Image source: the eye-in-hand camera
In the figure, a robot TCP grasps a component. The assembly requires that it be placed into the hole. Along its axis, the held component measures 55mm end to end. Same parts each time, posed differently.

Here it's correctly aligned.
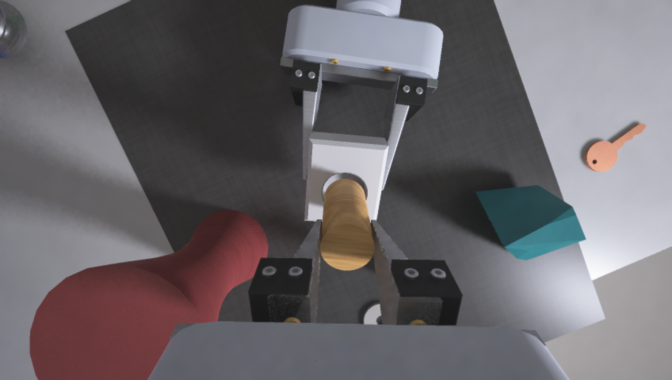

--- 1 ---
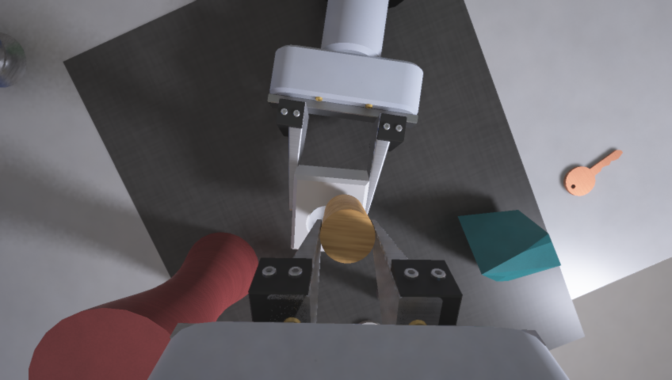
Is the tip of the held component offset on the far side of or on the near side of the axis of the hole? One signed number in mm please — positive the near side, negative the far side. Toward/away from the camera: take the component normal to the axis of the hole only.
12.7
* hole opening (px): (328, 224)
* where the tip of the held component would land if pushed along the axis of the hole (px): (344, 207)

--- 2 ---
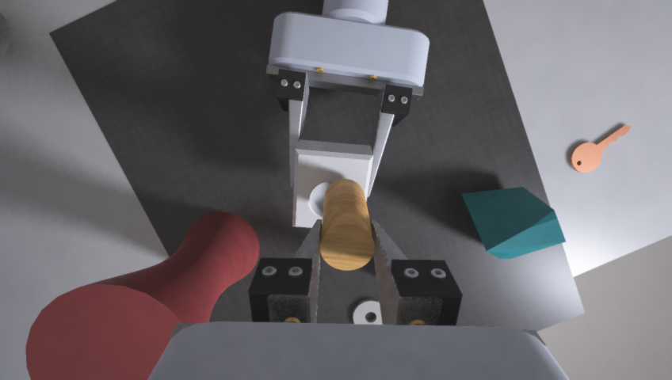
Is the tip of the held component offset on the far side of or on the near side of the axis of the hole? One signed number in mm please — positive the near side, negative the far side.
6.5
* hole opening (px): (330, 201)
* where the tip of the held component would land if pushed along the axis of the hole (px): (344, 192)
